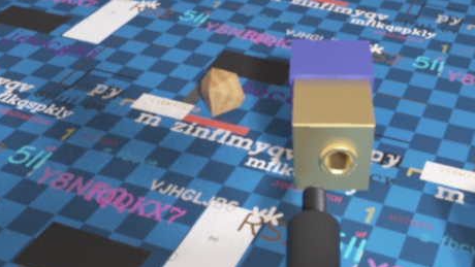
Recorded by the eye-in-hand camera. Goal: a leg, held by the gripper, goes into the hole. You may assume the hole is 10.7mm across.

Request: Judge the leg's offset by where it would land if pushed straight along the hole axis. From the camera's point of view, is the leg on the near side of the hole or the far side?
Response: The near side.
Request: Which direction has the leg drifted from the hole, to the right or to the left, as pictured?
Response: It has drifted to the left.
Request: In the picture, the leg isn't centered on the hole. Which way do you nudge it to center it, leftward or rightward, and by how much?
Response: Rightward, 11.0 mm
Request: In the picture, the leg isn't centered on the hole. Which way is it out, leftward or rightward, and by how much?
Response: Leftward, 11.0 mm
